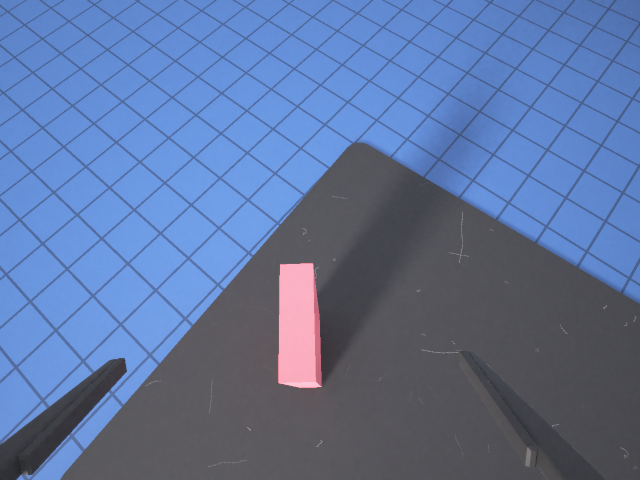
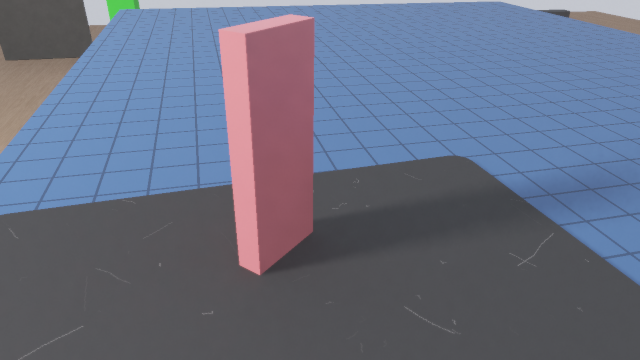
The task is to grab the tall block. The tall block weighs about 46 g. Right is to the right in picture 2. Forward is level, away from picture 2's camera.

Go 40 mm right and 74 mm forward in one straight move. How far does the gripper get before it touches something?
All the way
